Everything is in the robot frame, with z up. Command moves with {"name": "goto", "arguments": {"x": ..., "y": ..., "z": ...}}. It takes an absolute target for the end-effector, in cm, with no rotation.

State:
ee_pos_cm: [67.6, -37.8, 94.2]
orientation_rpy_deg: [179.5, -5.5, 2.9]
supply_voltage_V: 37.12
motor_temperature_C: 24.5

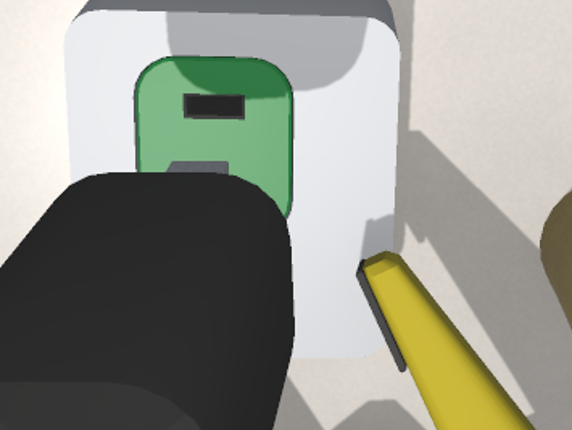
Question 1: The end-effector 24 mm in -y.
{"name": "goto", "arguments": {"x": 67.6, "y": -40.2, "z": 94.2}}
